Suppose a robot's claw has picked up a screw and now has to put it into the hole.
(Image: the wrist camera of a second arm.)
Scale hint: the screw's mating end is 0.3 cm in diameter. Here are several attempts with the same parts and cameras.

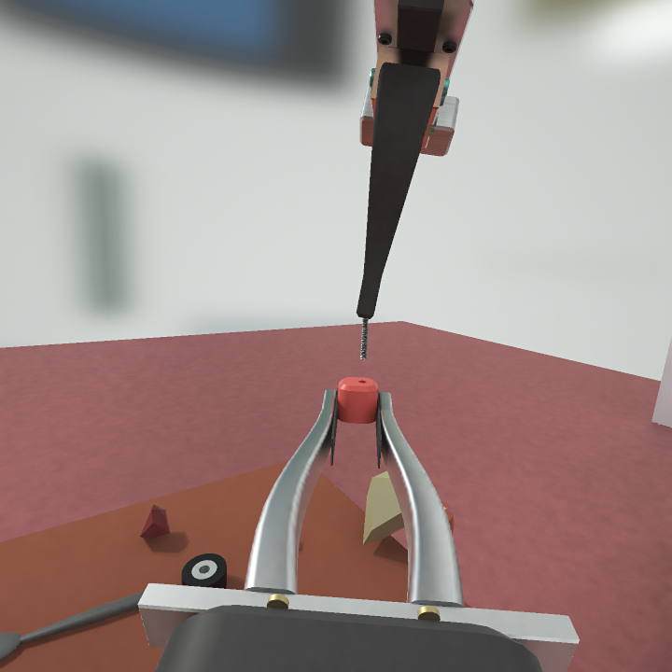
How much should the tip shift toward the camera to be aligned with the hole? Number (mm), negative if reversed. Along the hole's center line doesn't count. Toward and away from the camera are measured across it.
0.0
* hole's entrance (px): (362, 381)
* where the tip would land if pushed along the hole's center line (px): (362, 381)
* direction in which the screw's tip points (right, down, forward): [-0.03, 0.98, 0.20]

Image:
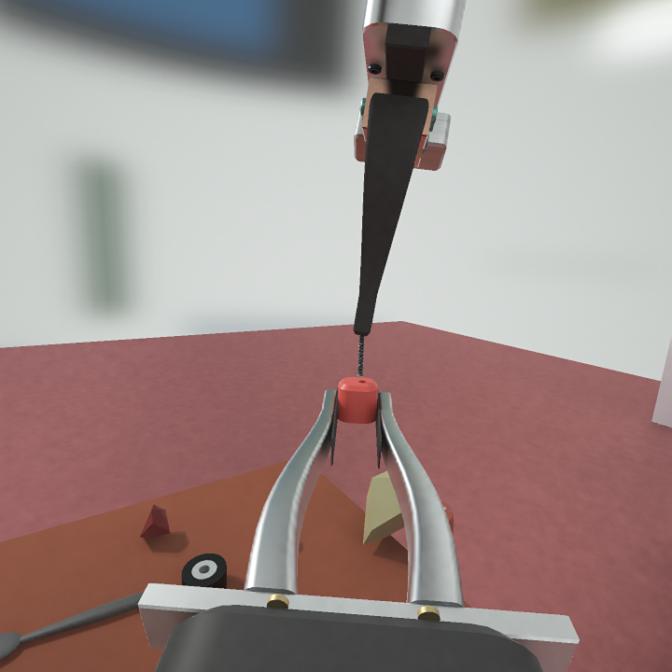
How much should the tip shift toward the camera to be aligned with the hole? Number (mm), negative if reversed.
-1.5
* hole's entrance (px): (362, 381)
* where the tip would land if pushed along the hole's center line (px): (359, 382)
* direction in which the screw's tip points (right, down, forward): [-0.05, 1.00, 0.01]

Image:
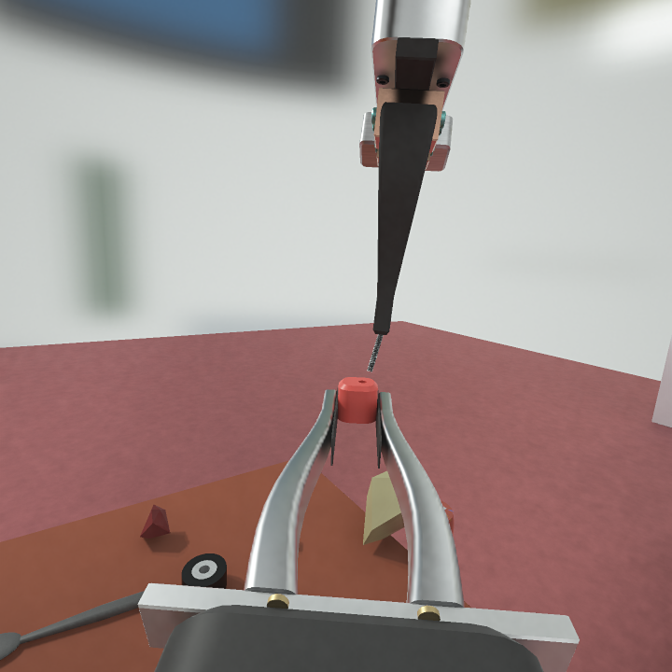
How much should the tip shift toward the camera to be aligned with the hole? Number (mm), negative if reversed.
9.1
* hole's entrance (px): (362, 381)
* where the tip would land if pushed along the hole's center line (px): (369, 376)
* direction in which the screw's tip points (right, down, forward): [-0.27, 0.95, 0.19]

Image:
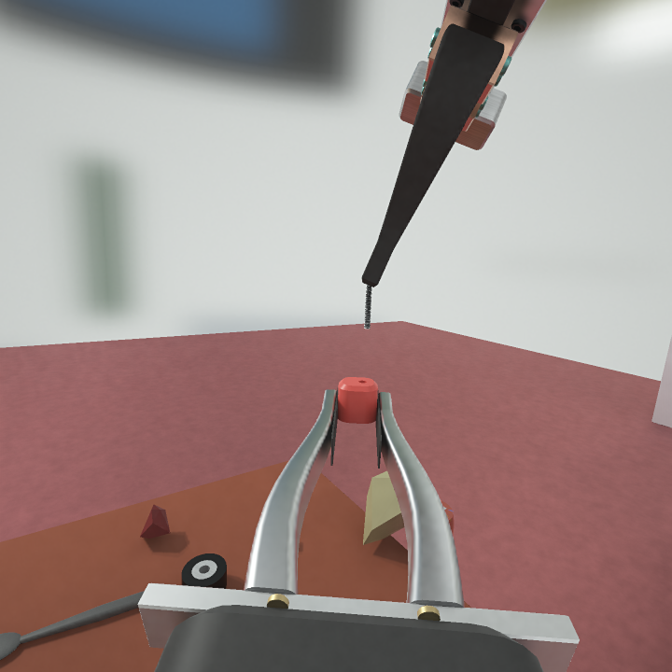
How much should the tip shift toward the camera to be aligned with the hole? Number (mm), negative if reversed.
0.4
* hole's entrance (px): (362, 381)
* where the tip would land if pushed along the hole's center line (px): (364, 381)
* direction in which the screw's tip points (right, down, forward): [-0.03, 0.98, 0.20]

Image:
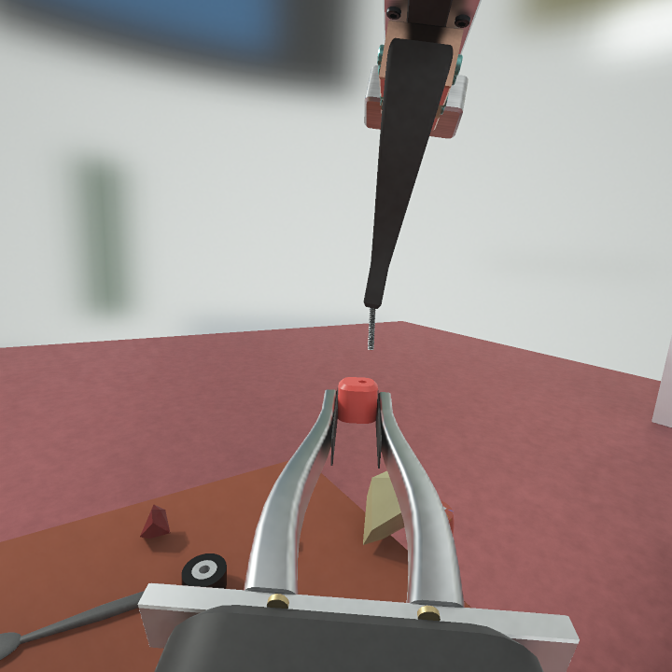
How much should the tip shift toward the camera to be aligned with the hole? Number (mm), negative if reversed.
-2.1
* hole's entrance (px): (362, 381)
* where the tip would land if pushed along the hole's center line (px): (369, 383)
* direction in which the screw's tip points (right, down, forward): [-0.02, 0.97, 0.23]

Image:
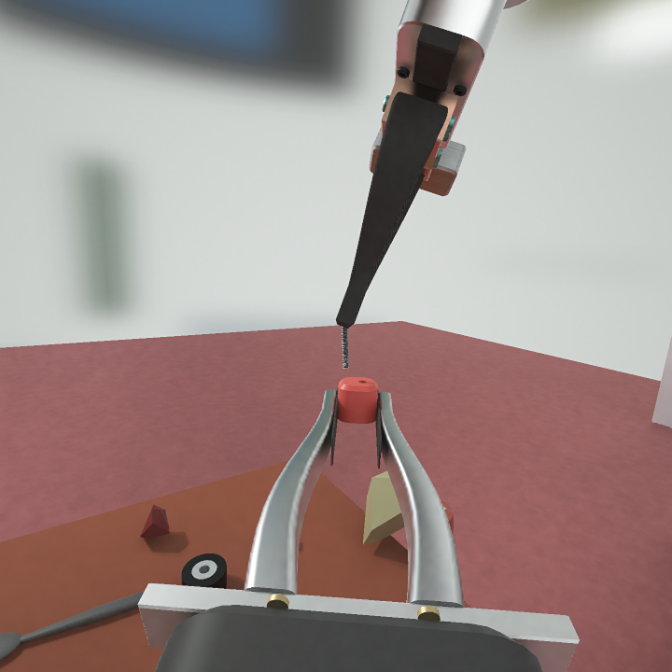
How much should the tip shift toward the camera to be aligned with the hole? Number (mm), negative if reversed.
1.7
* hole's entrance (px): (362, 381)
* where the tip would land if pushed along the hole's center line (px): (345, 379)
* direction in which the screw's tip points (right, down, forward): [0.04, 0.99, 0.16]

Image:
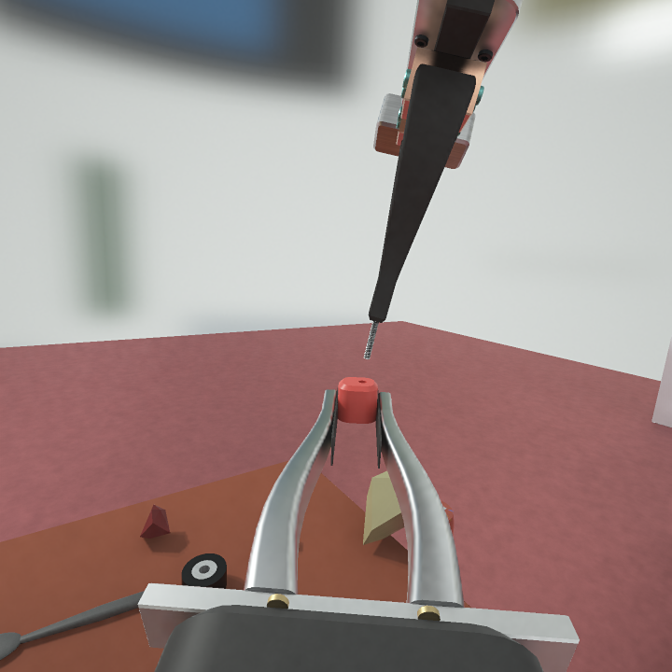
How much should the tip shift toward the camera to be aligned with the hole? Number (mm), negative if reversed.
2.1
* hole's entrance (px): (362, 381)
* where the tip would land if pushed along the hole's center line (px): (365, 380)
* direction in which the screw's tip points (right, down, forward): [-0.18, 0.88, 0.45]

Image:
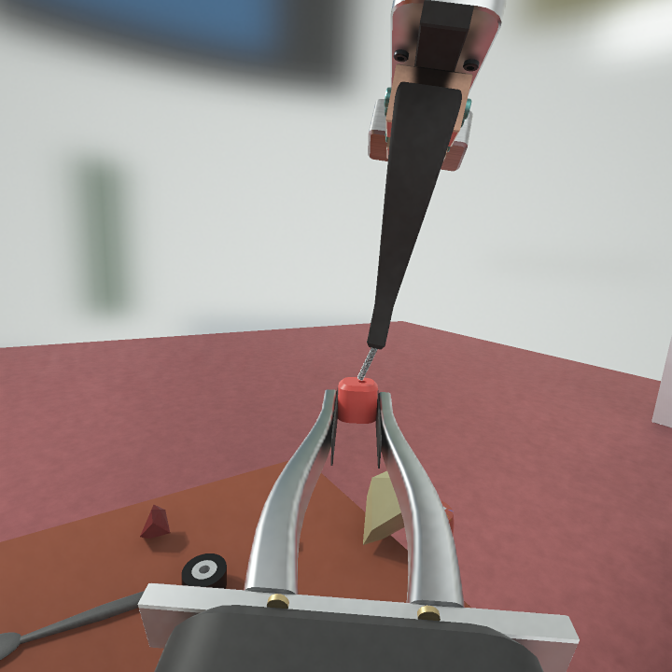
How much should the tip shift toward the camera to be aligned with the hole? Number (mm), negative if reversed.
-3.3
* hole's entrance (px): (362, 381)
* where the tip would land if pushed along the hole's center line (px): (360, 383)
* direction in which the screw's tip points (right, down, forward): [-0.31, 0.78, 0.55]
